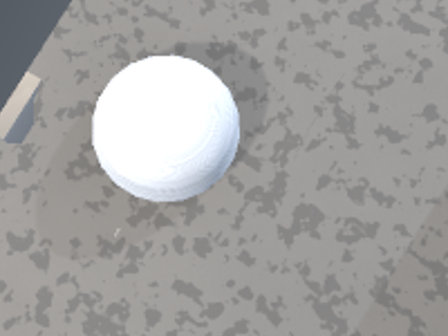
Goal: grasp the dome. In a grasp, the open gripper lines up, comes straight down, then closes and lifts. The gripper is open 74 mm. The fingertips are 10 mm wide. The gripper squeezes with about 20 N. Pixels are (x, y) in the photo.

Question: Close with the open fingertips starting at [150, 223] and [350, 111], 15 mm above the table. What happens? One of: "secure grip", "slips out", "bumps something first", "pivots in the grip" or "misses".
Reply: misses
